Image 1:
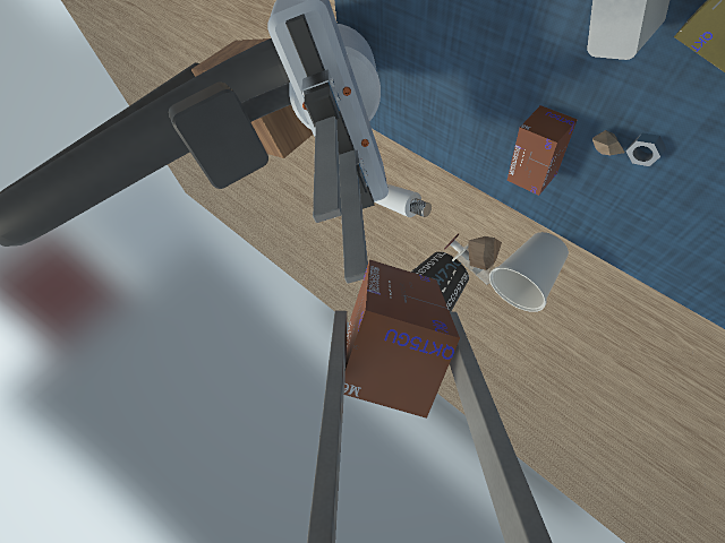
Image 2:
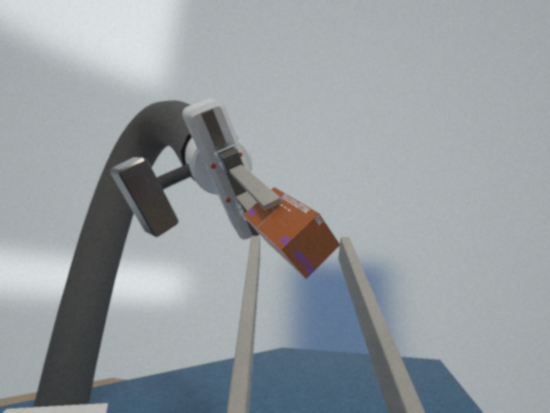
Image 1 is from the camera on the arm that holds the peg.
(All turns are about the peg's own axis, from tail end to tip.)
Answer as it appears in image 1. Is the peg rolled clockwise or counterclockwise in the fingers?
Clockwise
